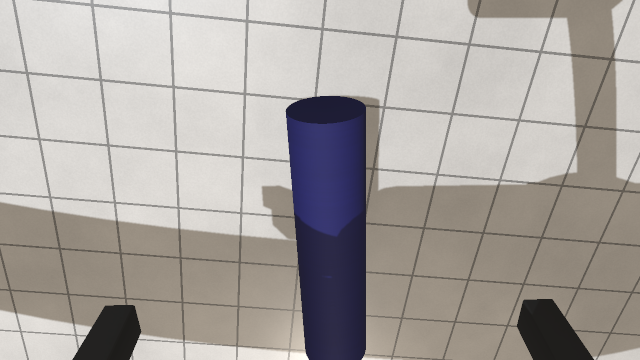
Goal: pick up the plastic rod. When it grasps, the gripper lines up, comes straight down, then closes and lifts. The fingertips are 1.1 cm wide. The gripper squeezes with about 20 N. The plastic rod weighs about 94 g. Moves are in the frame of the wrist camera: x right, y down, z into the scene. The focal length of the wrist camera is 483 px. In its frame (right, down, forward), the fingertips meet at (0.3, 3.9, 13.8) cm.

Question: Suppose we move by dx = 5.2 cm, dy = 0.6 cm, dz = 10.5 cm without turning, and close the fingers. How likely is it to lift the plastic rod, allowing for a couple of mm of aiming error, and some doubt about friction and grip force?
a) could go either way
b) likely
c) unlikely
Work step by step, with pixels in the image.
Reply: Open fingertips: (320, 271) and (537, 268)
Their height above the table: 0.5 cm
Way in: a finger hits the plastic rod at (321, 298).
Answer: c

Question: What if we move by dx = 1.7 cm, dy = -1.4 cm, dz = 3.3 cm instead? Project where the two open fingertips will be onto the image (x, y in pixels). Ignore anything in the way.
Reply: (222, 253) and (530, 249)

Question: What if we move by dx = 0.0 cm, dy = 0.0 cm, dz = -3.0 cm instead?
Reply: (86, 358) and (576, 351)

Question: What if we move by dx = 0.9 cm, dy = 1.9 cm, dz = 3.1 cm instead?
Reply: (196, 347) and (508, 342)

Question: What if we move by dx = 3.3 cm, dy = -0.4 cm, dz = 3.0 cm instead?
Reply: (265, 283) and (579, 278)

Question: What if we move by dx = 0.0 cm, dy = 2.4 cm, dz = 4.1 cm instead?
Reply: (179, 352) and (473, 348)

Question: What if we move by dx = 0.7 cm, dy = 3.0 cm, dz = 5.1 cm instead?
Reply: (204, 359) and (483, 355)
